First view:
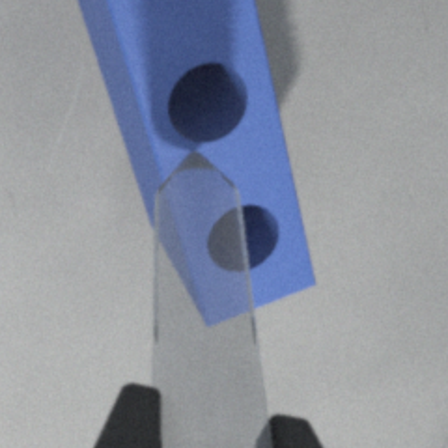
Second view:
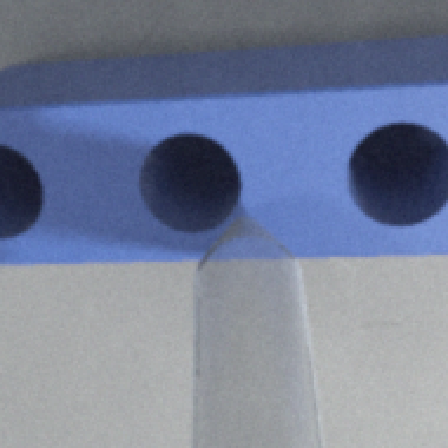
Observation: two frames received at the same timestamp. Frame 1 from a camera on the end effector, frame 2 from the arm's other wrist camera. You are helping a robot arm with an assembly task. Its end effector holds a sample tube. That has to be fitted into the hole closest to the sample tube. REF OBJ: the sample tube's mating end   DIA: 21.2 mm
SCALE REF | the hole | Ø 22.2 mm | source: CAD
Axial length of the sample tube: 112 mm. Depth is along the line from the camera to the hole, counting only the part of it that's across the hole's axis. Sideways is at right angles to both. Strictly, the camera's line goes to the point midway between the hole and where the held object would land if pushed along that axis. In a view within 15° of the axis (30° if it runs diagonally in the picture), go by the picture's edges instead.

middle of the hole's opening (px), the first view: (208, 103)
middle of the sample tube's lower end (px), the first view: (194, 159)
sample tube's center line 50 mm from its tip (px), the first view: (202, 290)
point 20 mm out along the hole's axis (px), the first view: (233, 129)
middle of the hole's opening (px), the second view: (189, 184)
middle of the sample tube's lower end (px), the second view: (245, 225)
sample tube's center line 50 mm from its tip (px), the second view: (254, 391)
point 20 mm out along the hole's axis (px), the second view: (172, 210)
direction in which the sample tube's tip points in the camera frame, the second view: [0.03, -0.61, 0.79]
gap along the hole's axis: 4.5 mm
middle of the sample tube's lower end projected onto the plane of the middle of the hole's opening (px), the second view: (247, 219)
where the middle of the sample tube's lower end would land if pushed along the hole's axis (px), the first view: (189, 153)
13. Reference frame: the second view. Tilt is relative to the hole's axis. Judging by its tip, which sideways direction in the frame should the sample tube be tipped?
Right
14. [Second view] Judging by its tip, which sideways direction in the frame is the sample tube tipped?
Left
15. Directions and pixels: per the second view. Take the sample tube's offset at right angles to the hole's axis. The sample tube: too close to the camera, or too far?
Too far
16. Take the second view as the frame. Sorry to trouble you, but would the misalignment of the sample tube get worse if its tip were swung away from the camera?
No
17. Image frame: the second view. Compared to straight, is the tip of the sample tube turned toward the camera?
Yes
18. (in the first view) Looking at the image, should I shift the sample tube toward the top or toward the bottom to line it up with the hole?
Shift it toward the top of the image.
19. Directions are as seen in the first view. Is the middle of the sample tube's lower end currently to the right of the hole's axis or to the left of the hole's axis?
left
